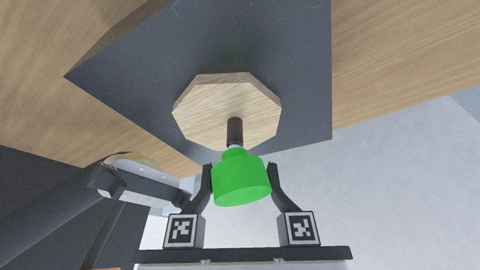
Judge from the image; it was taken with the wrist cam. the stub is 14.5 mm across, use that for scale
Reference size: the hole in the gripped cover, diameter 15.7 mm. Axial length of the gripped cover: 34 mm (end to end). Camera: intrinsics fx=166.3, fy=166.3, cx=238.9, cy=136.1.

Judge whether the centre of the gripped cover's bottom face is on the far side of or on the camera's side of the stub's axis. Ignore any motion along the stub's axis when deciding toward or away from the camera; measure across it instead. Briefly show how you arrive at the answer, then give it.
Leading end at [234, 153], stub at [234, 147]
Gap along the axis ≈ 9.0 mm
Pushed straight on, it lands at [234, 144]
Its miss has a component of 3.8 px towards the camera
Scale that way ≈ 0.65 px/mm
Offset = 3.8 / 0.65 = 5.8 mm
Answer: camera's side

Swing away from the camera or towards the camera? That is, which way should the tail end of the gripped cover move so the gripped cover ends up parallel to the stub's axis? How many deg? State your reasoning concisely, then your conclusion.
If it were straight, the gripped cover would be seen about 61° from end-on
It's seen about 61° from end-on
Its tail end leans 61 - 61 = 0°
Answer: 0°

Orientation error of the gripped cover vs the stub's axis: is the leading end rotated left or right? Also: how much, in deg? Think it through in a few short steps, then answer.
Leading end at [234, 153]
30 mm back along its center line: [242, 192]
If it were straight, that would be at [234, 193]
The difference has a component of 8.3 px right
At about 1.49 px/mm, that's 8.3 / 1.49 = 5.6 mm
Its tail end leans asin(5.6 / 30) = 11° that way, so its leading end points left
Answer: 11° left
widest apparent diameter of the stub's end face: 13 px
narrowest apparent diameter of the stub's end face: 7 px
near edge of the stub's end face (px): [234, 144]
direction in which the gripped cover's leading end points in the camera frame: [-0.20, -0.80, 0.57]
